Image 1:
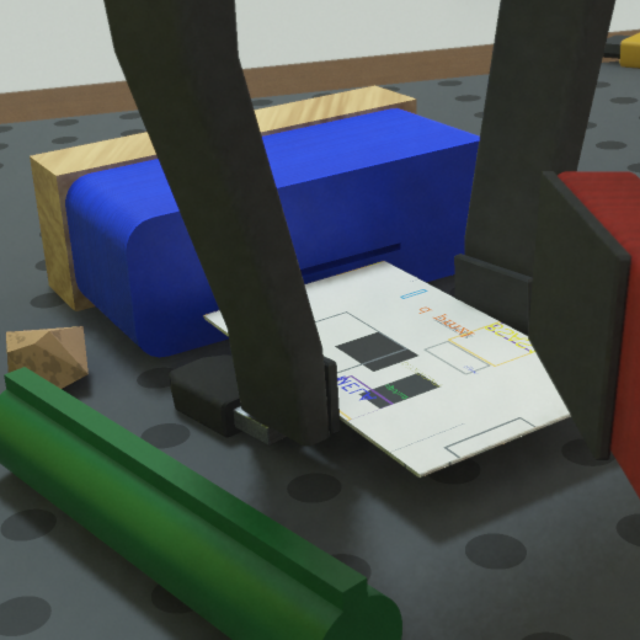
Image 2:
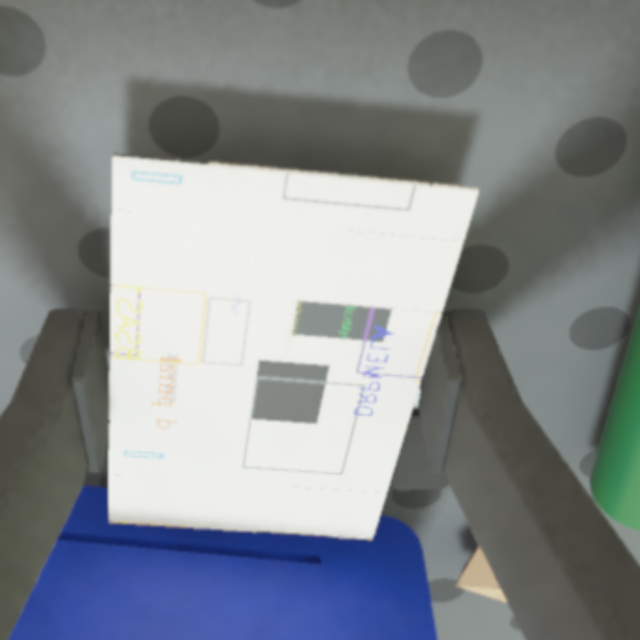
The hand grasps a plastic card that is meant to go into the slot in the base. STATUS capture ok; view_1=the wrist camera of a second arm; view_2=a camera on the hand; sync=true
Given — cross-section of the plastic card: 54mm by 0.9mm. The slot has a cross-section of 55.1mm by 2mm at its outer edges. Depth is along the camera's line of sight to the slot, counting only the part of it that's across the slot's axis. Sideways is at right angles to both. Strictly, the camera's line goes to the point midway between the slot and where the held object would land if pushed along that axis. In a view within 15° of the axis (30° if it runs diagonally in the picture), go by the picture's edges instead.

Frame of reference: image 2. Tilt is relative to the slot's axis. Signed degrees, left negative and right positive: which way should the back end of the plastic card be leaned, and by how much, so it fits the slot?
+3°
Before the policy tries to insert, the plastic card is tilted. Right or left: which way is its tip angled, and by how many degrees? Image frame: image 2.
Right, 3 degrees
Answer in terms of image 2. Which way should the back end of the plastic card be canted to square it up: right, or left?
It should be canted right.
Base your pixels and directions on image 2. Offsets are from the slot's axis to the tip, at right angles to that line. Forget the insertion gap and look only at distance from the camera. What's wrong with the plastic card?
Too far from the camera.
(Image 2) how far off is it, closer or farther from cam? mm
farther, 2 mm
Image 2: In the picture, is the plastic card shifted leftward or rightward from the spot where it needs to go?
It's shifted rightward.
